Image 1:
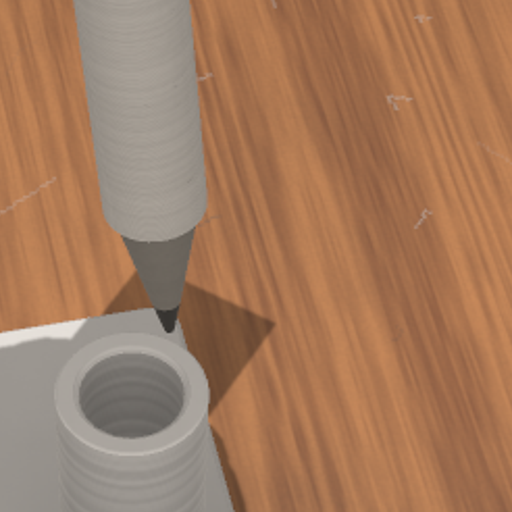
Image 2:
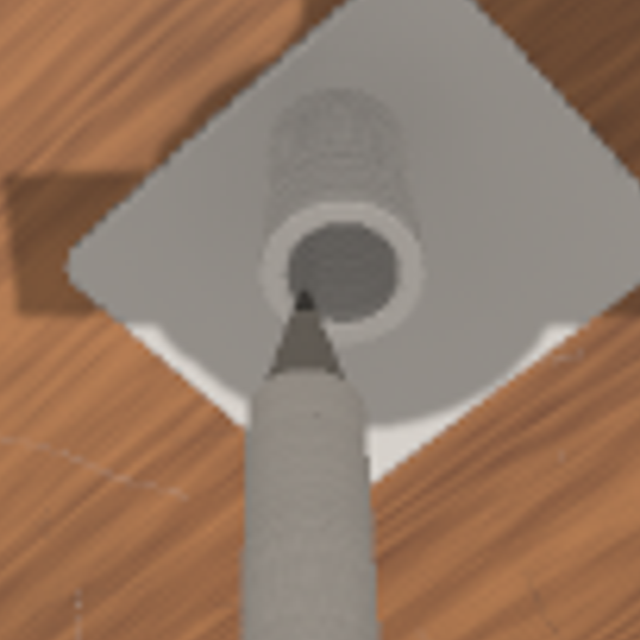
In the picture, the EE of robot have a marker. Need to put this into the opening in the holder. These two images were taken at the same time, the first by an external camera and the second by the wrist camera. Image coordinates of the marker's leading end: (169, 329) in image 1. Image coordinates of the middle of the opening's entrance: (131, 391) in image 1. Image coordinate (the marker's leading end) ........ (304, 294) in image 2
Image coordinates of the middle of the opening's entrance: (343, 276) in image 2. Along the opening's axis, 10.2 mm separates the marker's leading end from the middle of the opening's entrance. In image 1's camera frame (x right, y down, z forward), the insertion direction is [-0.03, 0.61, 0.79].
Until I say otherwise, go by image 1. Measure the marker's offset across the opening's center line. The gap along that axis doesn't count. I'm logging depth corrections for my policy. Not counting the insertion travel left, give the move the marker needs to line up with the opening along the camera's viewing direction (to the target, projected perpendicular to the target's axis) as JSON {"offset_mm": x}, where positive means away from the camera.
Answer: {"offset_mm": -2.7}

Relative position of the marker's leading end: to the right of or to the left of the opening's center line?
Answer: Right

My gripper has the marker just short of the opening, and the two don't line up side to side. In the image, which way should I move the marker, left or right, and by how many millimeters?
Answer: Left, 5.1 mm

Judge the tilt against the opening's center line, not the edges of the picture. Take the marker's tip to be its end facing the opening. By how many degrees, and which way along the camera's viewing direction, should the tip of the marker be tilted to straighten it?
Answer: 2° away from the camera

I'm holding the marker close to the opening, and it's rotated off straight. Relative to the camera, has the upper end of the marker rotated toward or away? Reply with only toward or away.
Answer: away
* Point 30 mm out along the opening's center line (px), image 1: (130, 249)
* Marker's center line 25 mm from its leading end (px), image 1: (154, 201)
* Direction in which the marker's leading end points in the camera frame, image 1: [0.05, 0.64, 0.77]
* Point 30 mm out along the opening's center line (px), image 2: (348, 400)
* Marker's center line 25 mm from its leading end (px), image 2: (306, 419)
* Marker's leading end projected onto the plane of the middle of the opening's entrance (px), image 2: (304, 256)
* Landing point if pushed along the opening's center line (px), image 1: (169, 375)

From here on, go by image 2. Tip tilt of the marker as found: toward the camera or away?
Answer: As found, the tip is tilted 5° toward the camera.
